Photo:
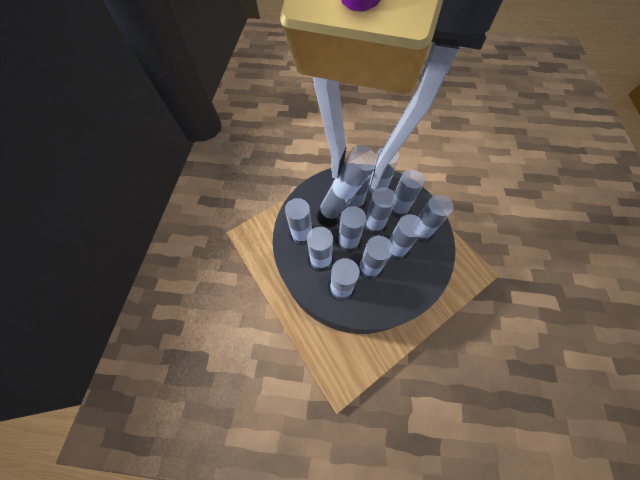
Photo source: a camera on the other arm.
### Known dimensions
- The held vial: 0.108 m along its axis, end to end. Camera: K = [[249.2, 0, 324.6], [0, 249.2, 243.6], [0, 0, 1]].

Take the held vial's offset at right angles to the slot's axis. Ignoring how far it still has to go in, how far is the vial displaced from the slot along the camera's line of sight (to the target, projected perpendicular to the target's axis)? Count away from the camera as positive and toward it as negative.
+3 mm

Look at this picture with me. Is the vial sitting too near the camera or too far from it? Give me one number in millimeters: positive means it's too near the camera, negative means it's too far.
-3 mm

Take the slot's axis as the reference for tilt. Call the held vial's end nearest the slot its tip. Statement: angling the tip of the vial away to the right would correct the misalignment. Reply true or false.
true

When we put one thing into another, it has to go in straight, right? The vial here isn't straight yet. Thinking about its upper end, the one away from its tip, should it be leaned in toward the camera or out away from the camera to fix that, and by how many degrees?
Out away from the camera, 6 degrees.

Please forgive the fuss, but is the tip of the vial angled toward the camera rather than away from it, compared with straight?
No
